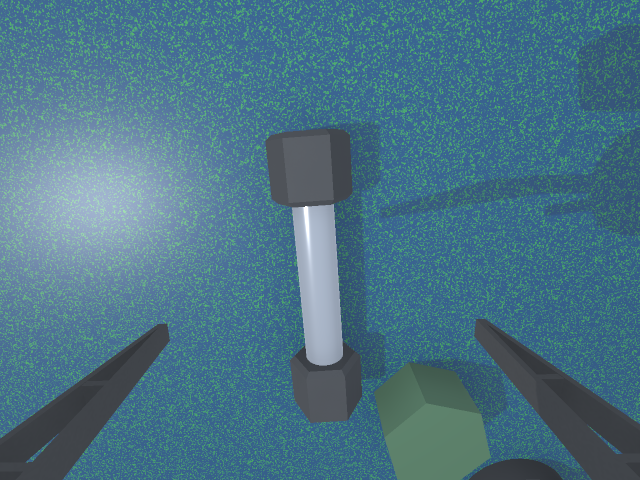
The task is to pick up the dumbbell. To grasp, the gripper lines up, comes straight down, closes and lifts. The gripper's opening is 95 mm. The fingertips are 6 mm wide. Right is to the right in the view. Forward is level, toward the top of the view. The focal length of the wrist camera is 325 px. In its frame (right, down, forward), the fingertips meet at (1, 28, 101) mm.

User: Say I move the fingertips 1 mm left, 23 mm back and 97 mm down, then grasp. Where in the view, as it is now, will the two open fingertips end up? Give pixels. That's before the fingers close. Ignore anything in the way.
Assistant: (241, 281) and (395, 279)

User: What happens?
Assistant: It's held firmly, and lifts cleanly.

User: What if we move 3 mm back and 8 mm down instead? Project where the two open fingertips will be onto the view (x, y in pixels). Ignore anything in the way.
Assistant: (180, 327) and (463, 322)

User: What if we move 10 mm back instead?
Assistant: (172, 361) and (471, 356)
